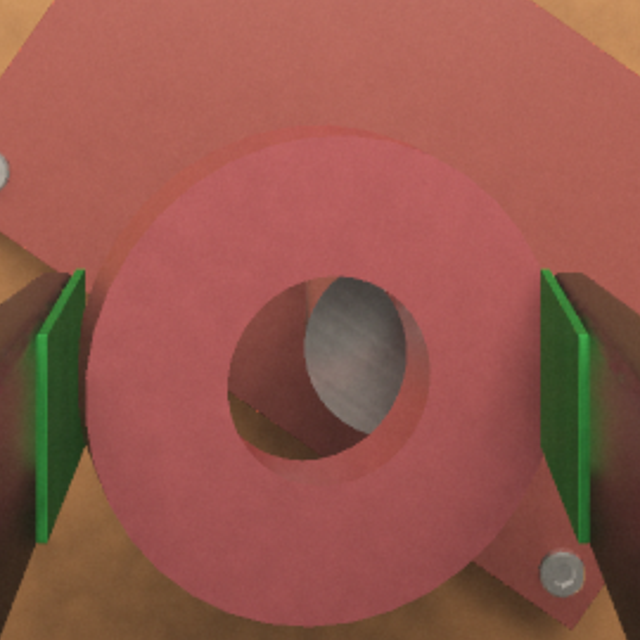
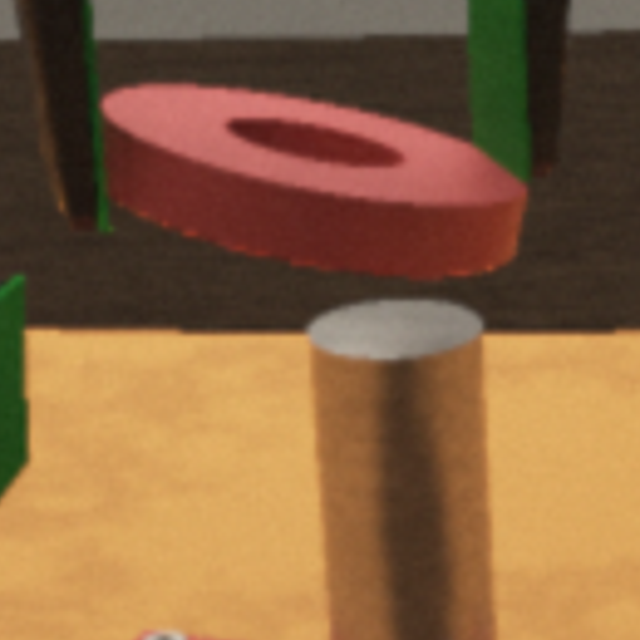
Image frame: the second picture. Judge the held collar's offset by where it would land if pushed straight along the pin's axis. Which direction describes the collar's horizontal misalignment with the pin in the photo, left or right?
Left
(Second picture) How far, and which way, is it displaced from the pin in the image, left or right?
8.3 mm left
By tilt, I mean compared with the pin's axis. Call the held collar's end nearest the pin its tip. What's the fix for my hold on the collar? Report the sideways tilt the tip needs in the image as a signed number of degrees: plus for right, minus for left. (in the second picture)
14°
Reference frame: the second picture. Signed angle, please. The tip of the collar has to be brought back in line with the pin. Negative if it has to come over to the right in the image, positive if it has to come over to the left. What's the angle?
-14°
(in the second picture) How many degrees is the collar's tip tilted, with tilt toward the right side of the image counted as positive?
-14°
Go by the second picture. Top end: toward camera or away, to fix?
toward
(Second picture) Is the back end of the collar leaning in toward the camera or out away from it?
away
